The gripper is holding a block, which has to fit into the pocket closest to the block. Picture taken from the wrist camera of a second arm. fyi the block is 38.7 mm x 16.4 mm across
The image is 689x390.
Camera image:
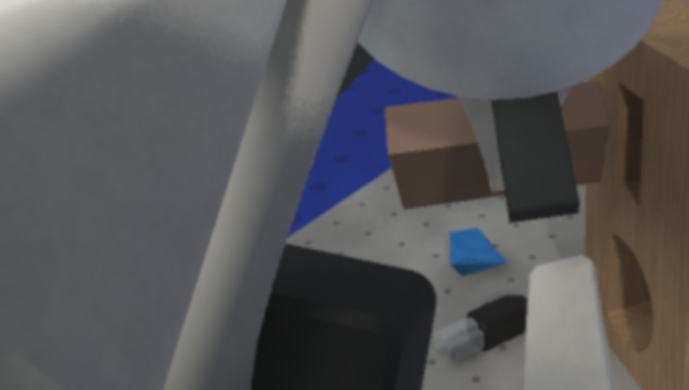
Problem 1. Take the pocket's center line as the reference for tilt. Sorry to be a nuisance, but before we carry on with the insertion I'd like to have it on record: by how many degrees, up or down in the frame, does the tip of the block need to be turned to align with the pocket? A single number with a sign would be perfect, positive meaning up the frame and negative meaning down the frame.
+4°
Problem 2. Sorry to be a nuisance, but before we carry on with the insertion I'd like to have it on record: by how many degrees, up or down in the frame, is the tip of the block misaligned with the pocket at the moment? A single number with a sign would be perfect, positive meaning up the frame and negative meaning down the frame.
-4°
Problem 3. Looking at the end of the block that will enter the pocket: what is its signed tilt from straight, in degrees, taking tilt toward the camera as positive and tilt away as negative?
16°
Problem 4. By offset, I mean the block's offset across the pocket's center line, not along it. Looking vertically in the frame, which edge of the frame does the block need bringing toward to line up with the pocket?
The bottom edge
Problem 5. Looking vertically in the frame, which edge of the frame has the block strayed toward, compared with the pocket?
The top edge
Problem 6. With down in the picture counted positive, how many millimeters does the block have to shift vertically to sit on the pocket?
5.6 mm
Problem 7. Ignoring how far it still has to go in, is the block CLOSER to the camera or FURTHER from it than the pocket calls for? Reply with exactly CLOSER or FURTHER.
CLOSER
